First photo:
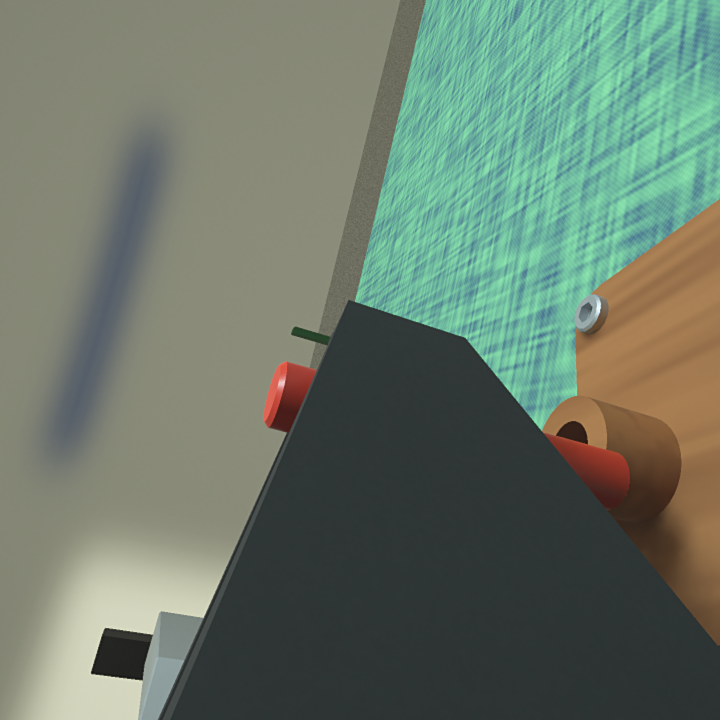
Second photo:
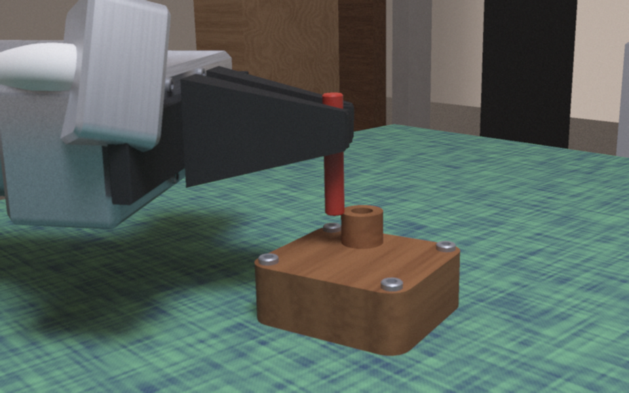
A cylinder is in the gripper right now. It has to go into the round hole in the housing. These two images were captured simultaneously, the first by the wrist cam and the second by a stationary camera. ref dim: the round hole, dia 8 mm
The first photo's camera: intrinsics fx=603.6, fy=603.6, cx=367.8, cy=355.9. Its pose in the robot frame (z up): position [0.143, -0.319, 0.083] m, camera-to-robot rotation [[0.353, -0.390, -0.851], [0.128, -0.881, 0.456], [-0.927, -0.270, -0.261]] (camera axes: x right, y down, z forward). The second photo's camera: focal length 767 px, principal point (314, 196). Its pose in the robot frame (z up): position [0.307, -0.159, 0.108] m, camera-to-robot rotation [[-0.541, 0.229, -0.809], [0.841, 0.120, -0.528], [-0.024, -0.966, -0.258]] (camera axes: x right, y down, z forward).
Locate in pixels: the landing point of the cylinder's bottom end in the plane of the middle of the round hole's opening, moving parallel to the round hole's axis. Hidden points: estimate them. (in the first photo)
(613, 481)
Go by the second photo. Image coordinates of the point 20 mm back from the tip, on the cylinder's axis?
(333, 158)
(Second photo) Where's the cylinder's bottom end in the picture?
(334, 213)
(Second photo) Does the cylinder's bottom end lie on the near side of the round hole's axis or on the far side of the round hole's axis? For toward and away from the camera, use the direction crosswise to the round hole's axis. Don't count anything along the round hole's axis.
Near side
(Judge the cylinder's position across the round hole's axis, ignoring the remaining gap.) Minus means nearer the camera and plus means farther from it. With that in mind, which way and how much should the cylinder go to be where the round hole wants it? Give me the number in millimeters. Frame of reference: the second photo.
+3.9 mm
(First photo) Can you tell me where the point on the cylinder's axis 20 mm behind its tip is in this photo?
(465, 443)
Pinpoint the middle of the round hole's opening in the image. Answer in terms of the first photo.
(568, 449)
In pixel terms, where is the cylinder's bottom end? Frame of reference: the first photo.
(612, 481)
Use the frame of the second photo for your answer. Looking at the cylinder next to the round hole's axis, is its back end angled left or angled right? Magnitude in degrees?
0°
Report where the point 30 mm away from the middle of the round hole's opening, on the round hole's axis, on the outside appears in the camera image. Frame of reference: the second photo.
(361, 127)
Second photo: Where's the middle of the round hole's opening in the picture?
(361, 210)
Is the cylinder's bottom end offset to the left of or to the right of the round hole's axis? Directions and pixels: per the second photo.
Left
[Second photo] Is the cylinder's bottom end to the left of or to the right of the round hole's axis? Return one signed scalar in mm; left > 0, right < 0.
9.7
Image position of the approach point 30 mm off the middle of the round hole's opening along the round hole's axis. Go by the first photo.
(365, 393)
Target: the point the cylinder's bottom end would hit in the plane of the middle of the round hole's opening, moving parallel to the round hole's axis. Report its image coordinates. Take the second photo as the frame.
(334, 214)
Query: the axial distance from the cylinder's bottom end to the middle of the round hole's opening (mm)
0.2 mm
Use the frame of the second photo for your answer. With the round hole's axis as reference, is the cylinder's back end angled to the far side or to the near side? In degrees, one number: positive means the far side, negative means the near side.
0
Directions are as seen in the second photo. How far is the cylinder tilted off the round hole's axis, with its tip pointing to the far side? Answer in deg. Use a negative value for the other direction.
0
